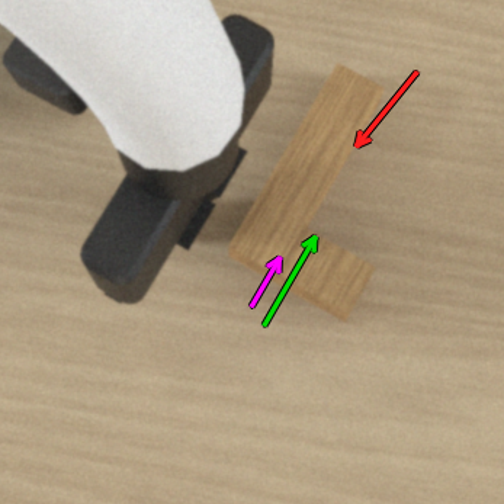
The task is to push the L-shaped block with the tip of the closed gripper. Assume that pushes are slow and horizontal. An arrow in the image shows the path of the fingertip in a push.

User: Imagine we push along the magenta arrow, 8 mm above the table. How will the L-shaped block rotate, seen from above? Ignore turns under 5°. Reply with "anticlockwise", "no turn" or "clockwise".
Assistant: no turn

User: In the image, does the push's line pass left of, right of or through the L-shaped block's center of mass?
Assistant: Through it

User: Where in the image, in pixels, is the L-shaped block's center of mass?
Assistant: (311, 199)

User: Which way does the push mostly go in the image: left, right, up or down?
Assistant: up

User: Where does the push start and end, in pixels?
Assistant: From (252, 305) to (279, 258)
